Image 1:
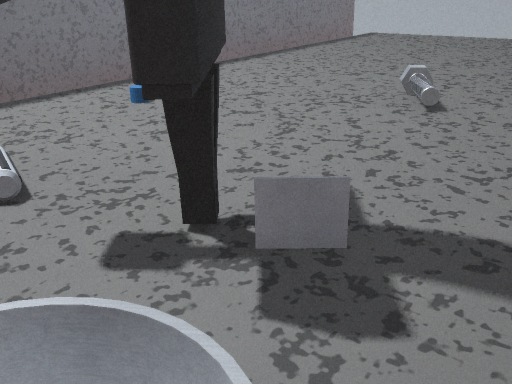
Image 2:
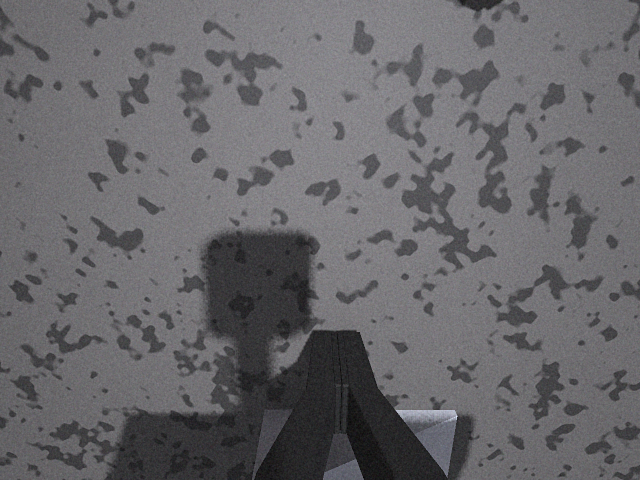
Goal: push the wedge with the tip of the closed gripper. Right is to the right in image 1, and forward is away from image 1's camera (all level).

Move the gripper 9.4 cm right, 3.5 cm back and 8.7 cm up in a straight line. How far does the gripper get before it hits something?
About 3.1 cm
